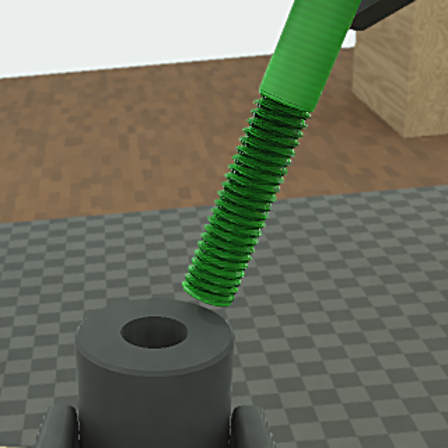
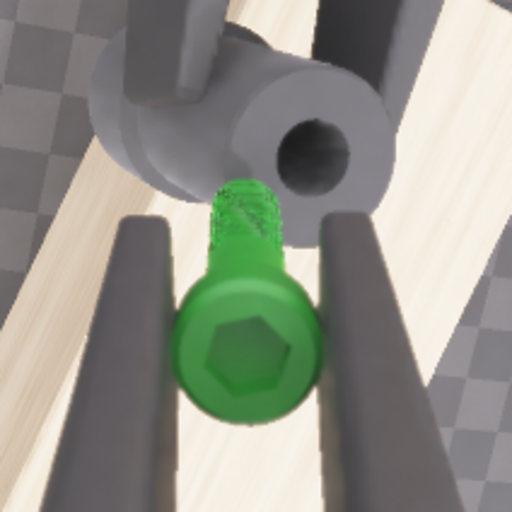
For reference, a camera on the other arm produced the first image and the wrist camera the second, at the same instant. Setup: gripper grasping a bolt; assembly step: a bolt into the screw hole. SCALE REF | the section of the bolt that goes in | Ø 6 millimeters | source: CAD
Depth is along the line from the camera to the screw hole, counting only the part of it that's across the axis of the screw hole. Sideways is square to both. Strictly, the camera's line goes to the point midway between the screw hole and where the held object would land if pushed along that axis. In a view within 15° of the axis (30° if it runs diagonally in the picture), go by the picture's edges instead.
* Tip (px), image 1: [206, 295]
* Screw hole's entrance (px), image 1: [154, 331]
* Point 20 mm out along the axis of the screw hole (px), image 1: [154, 139]
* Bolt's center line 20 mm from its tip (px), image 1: [280, 115]
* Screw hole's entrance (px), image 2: [313, 158]
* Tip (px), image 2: [244, 210]
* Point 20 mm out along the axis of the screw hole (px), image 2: [417, 203]
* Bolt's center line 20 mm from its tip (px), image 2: [245, 268]
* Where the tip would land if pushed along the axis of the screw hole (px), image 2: [239, 207]
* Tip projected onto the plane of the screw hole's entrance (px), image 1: [205, 307]
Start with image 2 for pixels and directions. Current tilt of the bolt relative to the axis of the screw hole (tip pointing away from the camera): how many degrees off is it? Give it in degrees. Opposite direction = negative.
18
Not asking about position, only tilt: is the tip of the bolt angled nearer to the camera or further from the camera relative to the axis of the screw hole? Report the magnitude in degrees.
Further, 18°
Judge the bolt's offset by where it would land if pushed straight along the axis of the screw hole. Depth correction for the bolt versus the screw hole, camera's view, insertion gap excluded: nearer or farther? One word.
farther
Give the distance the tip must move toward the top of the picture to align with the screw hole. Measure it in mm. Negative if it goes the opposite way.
6.8
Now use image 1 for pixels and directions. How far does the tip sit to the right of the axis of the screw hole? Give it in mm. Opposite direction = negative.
5.4
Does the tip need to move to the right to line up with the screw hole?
No
